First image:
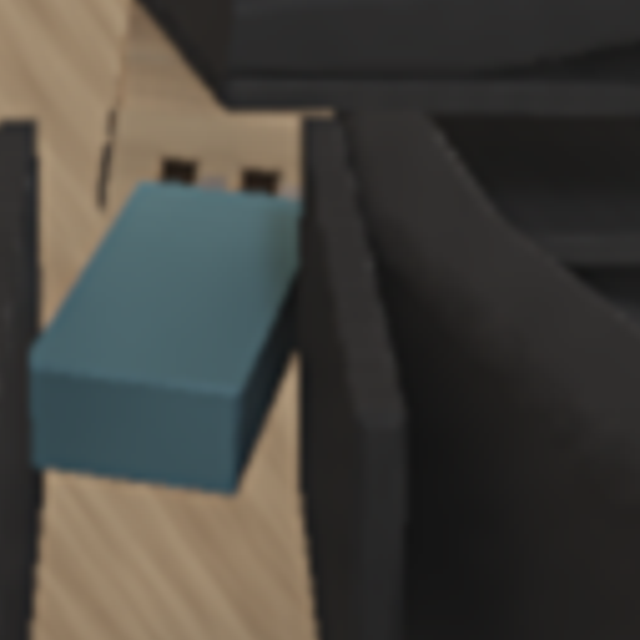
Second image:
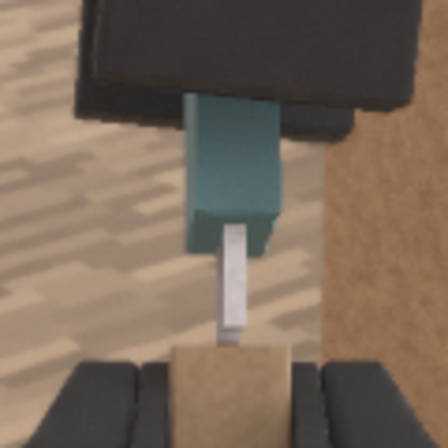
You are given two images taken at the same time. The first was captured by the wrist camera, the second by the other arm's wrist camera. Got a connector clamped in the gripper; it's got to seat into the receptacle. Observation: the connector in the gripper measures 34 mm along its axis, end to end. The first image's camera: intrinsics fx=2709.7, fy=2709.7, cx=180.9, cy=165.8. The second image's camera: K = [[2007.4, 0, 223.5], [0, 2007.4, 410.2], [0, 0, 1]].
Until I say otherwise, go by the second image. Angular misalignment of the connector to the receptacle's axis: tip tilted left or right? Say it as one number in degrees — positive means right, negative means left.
-0.2
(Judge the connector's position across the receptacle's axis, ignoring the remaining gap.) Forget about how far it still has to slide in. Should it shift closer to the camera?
No
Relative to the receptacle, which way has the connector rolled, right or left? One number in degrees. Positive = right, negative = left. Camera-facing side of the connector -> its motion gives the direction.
5.0
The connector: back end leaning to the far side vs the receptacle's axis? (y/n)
Yes
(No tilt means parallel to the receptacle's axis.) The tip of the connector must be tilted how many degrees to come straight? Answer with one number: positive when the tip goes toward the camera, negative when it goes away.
-11.1°
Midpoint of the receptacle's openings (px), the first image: (218, 183)
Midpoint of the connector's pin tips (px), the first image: (253, 192)
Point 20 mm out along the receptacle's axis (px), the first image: (216, 323)
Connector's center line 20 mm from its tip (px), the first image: (186, 321)
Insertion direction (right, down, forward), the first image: [0.02, -0.38, 0.93]
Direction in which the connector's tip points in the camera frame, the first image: [0.21, -0.34, 0.92]
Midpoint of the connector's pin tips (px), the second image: (230, 336)
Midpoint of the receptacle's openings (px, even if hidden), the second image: (229, 348)
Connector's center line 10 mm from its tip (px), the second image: (231, 204)
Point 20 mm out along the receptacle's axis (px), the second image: (229, 76)
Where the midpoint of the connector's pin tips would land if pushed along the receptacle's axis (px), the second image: (230, 347)
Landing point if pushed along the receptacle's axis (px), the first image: (253, 187)
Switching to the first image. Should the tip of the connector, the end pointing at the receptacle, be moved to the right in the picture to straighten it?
No
